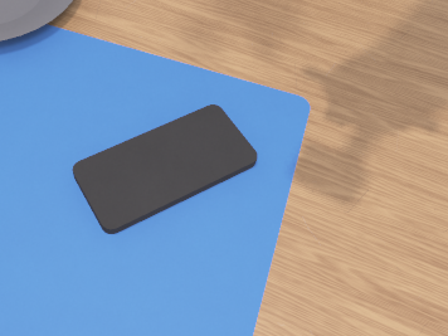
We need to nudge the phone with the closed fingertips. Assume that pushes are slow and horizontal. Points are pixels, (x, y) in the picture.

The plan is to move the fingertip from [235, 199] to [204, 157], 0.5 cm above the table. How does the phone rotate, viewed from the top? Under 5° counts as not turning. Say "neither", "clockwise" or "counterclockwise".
counterclockwise
